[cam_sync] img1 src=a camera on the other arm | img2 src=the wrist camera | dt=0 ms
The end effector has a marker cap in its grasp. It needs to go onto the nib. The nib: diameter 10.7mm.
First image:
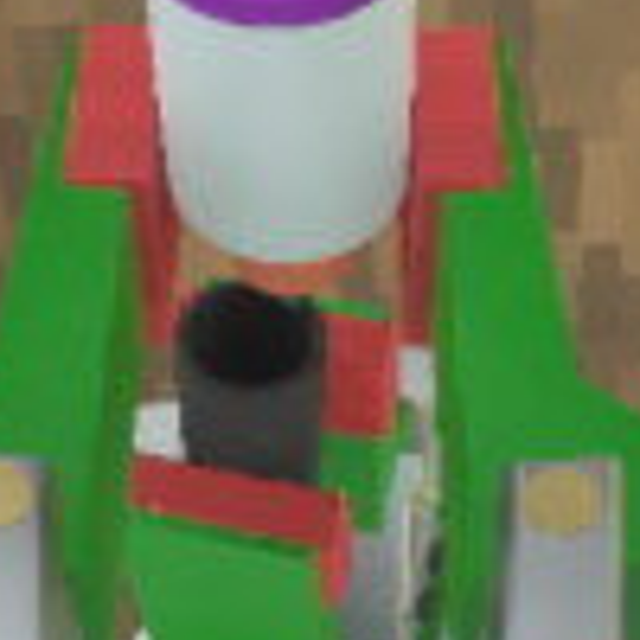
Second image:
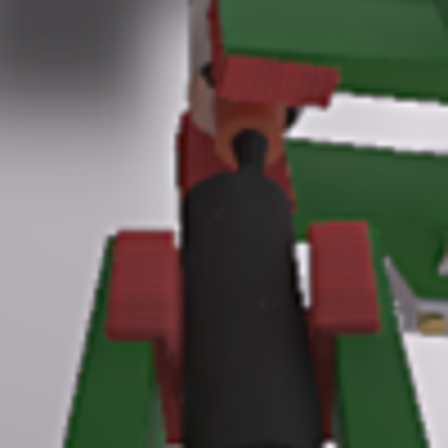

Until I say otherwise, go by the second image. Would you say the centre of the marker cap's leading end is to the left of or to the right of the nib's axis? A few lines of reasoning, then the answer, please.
Leading end at [235, 211], nib at [251, 173]
Gap along the axis ≈ 12.7 mm
Pushed straight on, it lands at [233, 147]
Its miss has a component of 17.1 px left
Scale that way ≈ 7.66 px/mm
Offset = 17.1 / 7.66 = 2.2 mm
Final answer: left

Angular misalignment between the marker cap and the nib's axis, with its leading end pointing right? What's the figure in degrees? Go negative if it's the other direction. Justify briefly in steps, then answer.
Leading end at [235, 211]
30 mm back along its center line: [249, 392]
If it were straight, that would be at [242, 399]
The difference has a component of 7.2 px right
At about 10.02 px/mm, that's 7.2 / 10.02 = 0.7 mm
Its back end leans asin(0.7 / 30) = 1° that way, so its leading end points left
Final answer: -1

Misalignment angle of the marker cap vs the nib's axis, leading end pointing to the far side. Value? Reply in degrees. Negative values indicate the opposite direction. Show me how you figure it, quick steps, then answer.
If it were straight, the marker cap would be seen about 42° from end-on
It's seen about 40° from end-on
Its back end leans 42 - 40 = 2° to the near side, so its leading end points to the far side
Final answer: +2

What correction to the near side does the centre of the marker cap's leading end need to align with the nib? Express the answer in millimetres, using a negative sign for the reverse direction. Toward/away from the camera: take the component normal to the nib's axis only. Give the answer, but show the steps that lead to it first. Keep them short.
The second image: leading end at [235, 211], nib at [251, 173]
The first image: leading end at [251, 334], nib at [293, 290]
Let g be the gap along the axis, d the offset away from the second image's camera, and s the offset to the right in the second image
s ≈ -2.2 mm
In the second image it looks 4.6 mm out along the axis: 0.65 g + 0.76 d + 0.01 s = 4.6
In the first image it looks -3.8 mm across the axis (right is positive): 0.96 d - 0.3 s = -3.8
Solving: g = 12.5 mm, d = -4.6 mm
Final answer: -4.6
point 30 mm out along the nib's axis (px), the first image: [301, 452]
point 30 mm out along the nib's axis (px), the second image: [260, 338]
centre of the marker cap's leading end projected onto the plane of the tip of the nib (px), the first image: [245, 258]

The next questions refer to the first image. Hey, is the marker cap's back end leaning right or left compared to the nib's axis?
left

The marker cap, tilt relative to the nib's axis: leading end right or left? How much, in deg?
right, 2 degrees

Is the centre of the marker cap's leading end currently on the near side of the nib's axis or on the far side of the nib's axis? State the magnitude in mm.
far side, 3.6 mm
